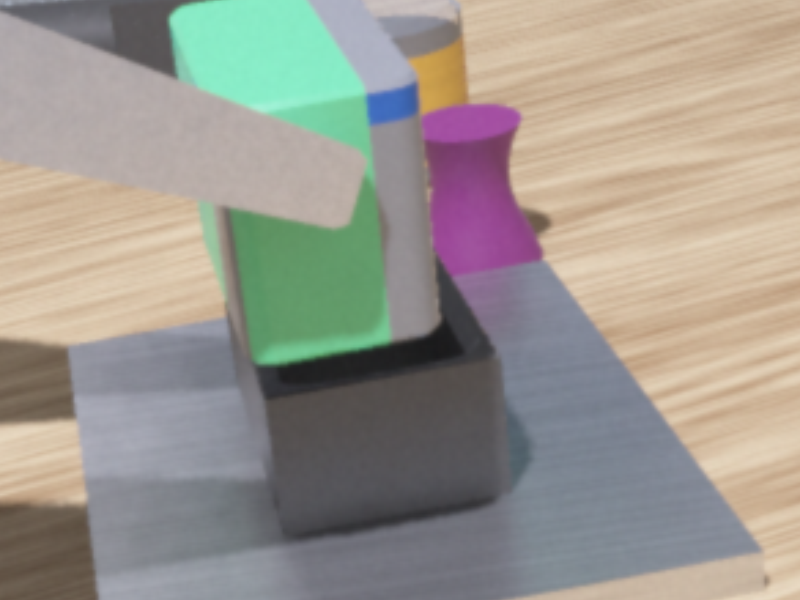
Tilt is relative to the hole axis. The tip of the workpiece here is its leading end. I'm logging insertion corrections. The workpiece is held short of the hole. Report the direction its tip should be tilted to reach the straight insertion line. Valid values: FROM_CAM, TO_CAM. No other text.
TO_CAM
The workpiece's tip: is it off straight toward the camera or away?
Away, by 2°.
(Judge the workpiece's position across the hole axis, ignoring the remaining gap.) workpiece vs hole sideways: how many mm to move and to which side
4 mm, right
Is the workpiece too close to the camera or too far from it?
Too close
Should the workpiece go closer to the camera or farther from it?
Farther
